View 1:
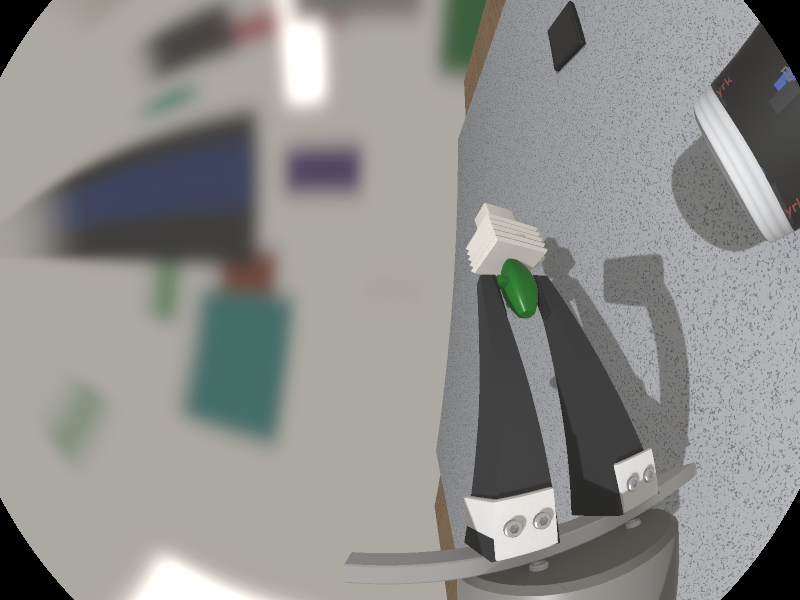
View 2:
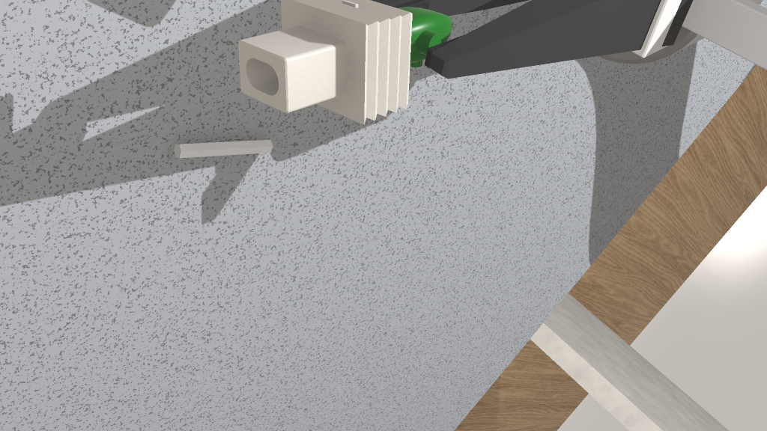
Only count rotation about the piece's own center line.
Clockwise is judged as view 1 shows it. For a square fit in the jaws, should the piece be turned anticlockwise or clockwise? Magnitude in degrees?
anticlockwise, 13 degrees
